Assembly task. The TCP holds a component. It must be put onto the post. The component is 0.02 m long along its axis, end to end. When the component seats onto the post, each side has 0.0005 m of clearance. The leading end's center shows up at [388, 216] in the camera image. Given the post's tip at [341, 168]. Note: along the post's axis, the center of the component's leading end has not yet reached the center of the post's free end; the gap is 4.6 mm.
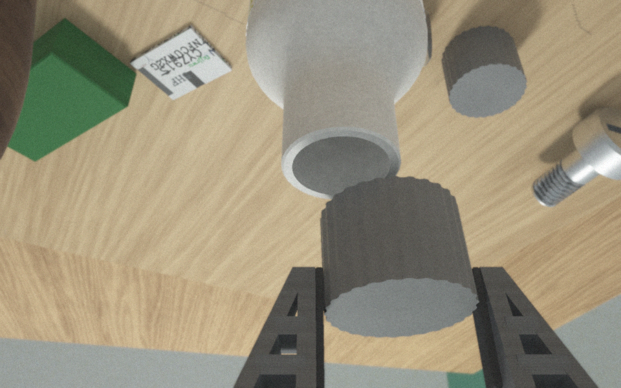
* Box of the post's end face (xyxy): [283, 130, 398, 199]
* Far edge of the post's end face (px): [345, 199]
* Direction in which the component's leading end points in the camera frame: [-0.03, -0.82, 0.57]
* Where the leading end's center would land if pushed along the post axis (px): [386, 197]

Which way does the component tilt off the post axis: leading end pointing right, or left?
Left

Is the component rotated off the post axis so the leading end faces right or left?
Left

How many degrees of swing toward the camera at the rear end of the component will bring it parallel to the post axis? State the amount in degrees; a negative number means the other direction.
-0.5

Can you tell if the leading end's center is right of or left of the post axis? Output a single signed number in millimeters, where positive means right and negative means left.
8.6

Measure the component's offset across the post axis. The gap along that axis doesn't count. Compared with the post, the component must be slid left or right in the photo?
Left

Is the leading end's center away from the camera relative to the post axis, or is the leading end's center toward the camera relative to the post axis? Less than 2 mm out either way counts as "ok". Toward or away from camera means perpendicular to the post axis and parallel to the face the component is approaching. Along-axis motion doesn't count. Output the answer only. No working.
Away
